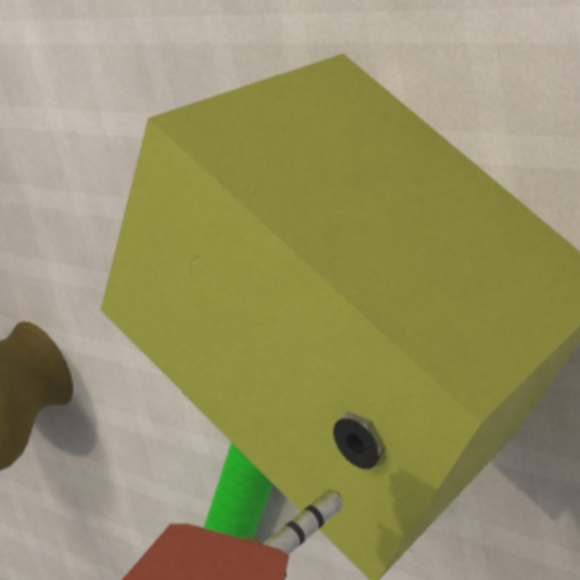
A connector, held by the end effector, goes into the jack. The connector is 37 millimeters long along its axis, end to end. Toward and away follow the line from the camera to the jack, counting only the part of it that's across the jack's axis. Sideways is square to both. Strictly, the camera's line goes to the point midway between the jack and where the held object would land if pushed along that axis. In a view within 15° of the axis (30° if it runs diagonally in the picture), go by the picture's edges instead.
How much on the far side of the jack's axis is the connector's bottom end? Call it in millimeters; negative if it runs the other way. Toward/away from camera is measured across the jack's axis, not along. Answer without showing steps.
-2
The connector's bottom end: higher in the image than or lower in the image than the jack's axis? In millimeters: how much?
Lower, 4 mm
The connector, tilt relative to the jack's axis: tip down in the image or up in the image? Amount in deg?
Down, 1°
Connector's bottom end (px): [336, 497]
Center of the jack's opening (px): [355, 443]
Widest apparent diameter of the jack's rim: 24 px
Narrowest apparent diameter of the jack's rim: 14 px
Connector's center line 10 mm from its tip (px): [283, 543]
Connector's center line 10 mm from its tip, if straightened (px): [284, 544]
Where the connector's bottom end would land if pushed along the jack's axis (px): [377, 460]
